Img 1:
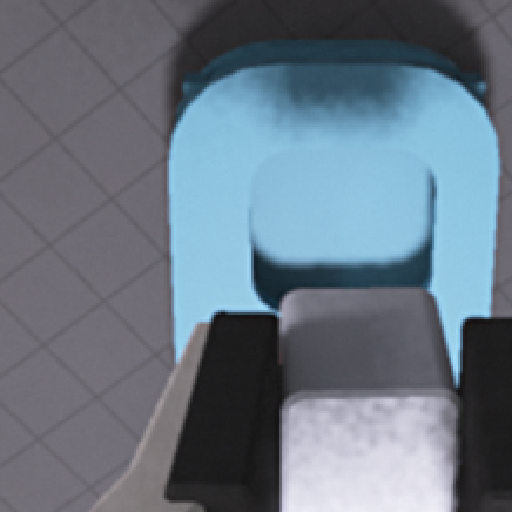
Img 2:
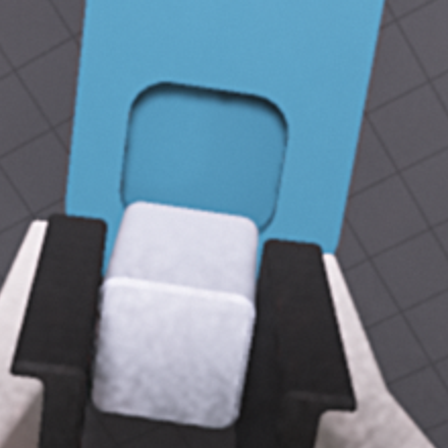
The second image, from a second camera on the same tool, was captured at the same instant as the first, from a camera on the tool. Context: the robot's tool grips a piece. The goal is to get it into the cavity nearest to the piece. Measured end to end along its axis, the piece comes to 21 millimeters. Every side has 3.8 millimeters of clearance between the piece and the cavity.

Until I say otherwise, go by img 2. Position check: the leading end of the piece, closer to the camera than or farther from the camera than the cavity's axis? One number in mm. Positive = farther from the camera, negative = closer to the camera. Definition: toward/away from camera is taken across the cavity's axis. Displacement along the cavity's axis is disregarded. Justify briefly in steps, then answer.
Img 2: leading end at (184, 268), cavity at (202, 163)
Img 1: leading end at (358, 354), cavity at (343, 234)
Let g be the gap along the axis, d the offset away from img 2's camera, and s the offset to the right in img 2
s ≈ 0.0 mm
In img 2 it looks 13.6 mm out along the axis: 0.37 g + 0.93 d = 13.6
In img 1 it looks 13.3 mm out along the axis: 0.43 g - 0.89 d - 0.13 s = 13.3
Solving: g = 33.6 mm, d = 1.3 mm
Answer: 1.3

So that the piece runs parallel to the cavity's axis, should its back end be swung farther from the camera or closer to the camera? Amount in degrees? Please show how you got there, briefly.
Leading end at (184, 268)
20 mm back along its center line: (170, 350)
If it were straight, that would be at (170, 350)
The difference has a component of 0.1 px farther from the camera
At about 7.93 px/mm, that's 0.1 / 7.93 = 0.0 mm
Its back end leans asin(0.0 / 20) = 0° that way
Answer: 0°
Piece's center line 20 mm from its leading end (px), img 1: (370, 460)
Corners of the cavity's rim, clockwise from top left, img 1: (249, 148), (438, 148), (431, 314), (251, 316)
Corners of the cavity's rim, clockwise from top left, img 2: (133, 76), (294, 100), (269, 246), (115, 223)
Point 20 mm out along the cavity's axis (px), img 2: (193, 216)
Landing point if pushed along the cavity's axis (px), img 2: (201, 170)
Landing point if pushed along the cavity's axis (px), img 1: (343, 225)
